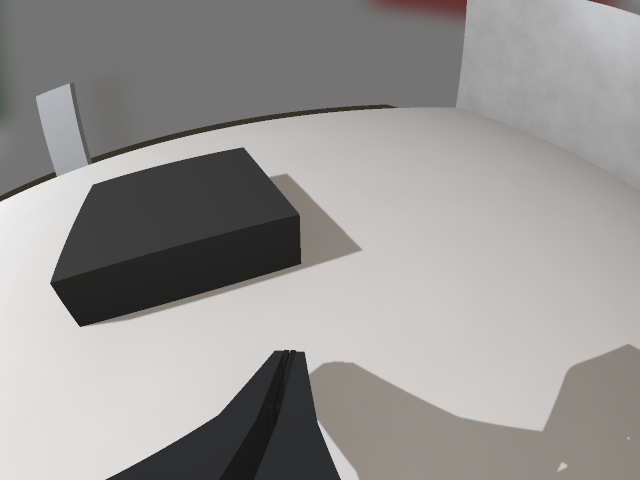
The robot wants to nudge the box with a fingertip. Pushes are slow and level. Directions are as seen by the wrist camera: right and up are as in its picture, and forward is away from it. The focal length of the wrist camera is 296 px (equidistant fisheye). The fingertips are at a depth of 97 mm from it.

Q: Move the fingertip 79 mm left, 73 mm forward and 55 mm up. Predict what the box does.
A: It slides along with almost no turn.

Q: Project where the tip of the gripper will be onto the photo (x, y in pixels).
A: (176, 223)

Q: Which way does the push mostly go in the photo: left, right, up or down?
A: up

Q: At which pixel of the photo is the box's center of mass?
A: (171, 216)

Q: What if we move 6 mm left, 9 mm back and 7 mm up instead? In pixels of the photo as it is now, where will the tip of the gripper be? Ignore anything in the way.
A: (268, 356)

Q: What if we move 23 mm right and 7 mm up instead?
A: (357, 349)

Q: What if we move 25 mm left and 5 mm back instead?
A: (218, 367)

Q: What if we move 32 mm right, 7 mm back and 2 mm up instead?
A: (386, 368)

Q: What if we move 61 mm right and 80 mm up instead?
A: (457, 142)
